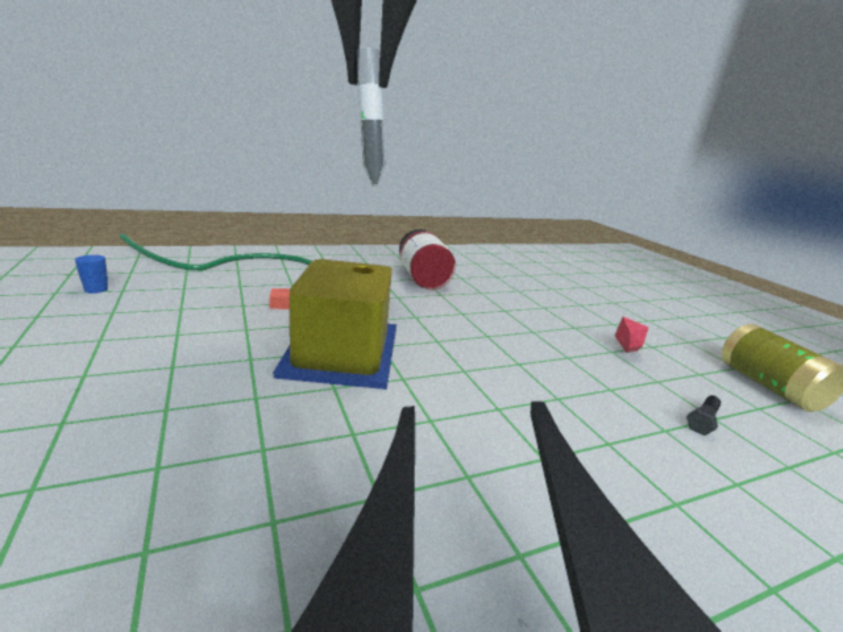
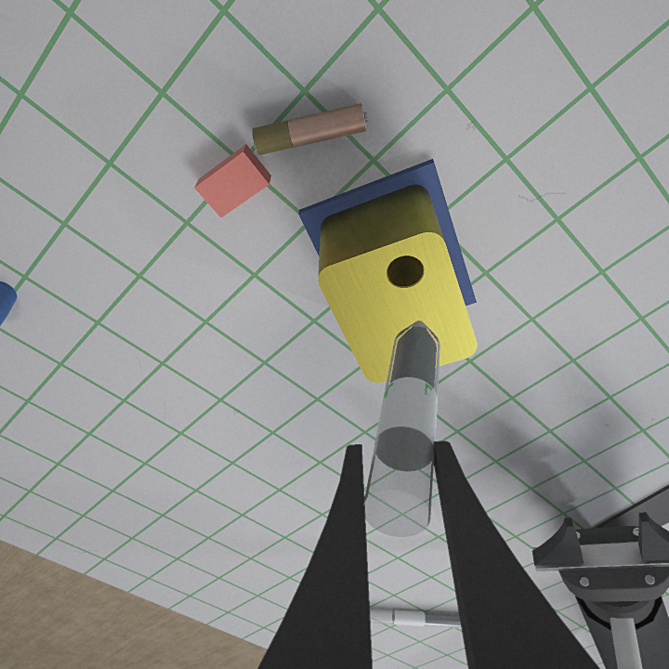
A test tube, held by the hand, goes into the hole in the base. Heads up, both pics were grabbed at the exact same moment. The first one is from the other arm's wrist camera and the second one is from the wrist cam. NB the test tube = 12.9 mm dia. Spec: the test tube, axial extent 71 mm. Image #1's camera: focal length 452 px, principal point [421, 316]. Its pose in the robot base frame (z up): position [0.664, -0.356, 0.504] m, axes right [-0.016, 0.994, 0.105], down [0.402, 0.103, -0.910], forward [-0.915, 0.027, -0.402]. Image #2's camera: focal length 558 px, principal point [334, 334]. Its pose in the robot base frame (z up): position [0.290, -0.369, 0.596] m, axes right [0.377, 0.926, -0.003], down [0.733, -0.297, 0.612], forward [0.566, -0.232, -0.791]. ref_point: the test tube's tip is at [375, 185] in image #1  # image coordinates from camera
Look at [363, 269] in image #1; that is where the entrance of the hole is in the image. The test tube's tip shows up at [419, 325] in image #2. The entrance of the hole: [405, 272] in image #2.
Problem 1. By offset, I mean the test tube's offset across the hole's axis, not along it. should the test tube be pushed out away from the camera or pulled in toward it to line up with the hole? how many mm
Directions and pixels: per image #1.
pulled in toward the camera, 11 mm
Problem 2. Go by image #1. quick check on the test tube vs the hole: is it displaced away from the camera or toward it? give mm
away from the camera, 11 mm
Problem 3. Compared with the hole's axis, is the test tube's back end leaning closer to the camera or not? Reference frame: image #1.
No
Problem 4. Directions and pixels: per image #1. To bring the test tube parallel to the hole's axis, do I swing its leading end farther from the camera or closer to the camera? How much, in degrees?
10° farther
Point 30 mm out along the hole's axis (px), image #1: [365, 220]
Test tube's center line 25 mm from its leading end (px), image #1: [372, 140]
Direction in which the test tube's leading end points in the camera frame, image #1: [0.03, 0.97, 0.25]
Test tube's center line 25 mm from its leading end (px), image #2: [413, 374]
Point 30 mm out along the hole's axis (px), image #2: [414, 319]
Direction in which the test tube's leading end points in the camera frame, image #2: [0.19, -0.52, 0.83]
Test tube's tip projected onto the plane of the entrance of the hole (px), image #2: [403, 245]
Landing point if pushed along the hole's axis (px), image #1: [370, 264]
